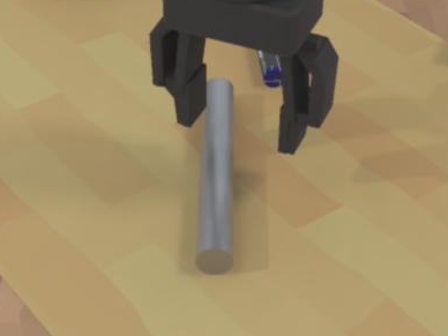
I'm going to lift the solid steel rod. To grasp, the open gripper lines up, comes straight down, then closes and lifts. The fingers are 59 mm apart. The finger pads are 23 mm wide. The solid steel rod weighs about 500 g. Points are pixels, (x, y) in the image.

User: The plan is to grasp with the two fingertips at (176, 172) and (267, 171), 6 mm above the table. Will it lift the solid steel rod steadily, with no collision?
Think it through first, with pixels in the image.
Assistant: Way in: clear.
The fingers overlap it by 16 mm from their tips.
Width at the pads: 21 mm
Once gripped, the pads press on it head-on.
Weight: about 500 g
Center of mass: (216, 166), 1 mm horizontally from the middle of where it's gripped
The pads can hold that.
Answer: Yes.
